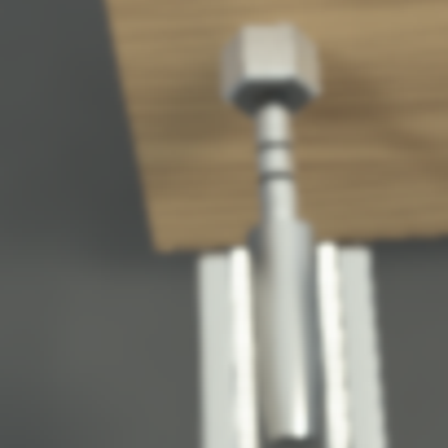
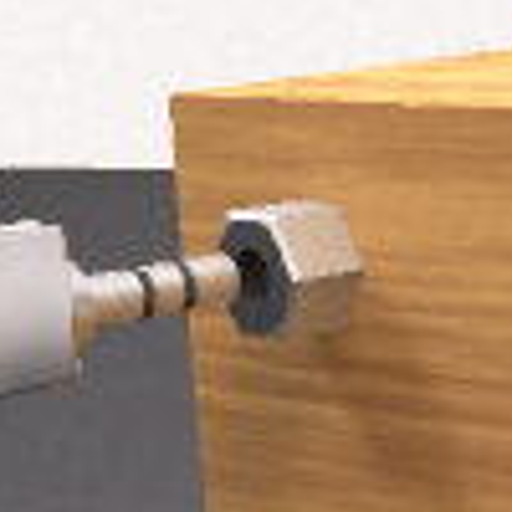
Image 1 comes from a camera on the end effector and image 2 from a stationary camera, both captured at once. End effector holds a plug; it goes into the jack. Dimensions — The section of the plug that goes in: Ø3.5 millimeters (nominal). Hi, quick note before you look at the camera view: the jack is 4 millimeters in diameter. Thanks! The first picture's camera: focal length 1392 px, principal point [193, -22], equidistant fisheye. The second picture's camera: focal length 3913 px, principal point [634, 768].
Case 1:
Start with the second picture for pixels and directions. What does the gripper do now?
It's lined up and straight, so push it straight in.
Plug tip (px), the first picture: [272, 112]
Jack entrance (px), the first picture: [271, 97]
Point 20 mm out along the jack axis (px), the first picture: [281, 273]
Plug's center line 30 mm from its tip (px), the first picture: [289, 389]
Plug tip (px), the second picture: [229, 277]
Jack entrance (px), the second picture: [252, 276]
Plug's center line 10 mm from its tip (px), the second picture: [113, 298]
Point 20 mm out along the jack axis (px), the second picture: [15, 318]
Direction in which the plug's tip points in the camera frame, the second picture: [0.72, -0.22, 0.66]
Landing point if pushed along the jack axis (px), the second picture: [251, 273]
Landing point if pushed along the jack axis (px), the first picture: [271, 96]
